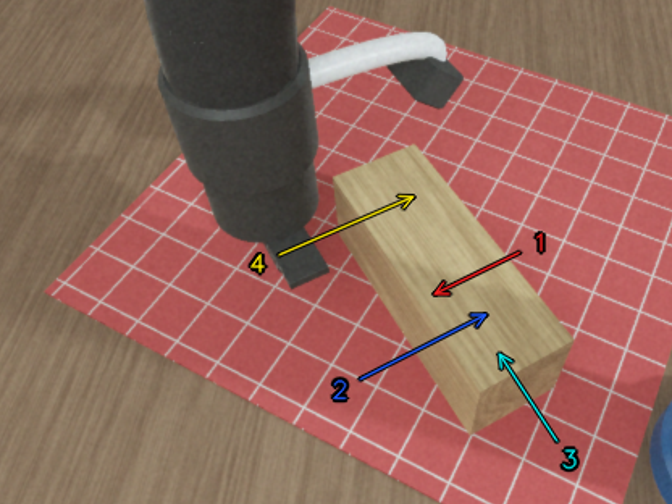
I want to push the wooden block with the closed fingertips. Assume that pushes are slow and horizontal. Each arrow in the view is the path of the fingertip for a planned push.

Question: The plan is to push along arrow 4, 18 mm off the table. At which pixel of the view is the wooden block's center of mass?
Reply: [440, 279]

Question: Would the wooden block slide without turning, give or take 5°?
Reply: No
